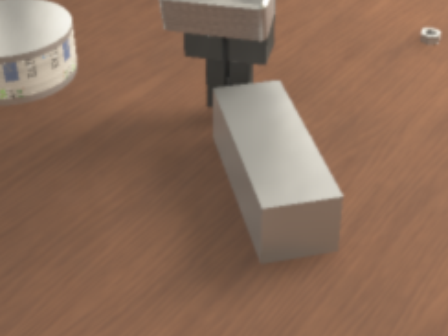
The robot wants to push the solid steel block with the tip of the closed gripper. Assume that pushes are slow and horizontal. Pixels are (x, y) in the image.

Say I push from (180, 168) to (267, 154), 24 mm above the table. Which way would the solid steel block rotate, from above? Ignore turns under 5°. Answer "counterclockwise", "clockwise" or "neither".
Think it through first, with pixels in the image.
In the image, it goes mostly right.
The center of mass is at (271, 163). Projected to the push's height, it's at (271, 153).
The push's line passes through the center of mass.
Pushing right, through the center of mass, slides it with almost no turn.
Answer: neither
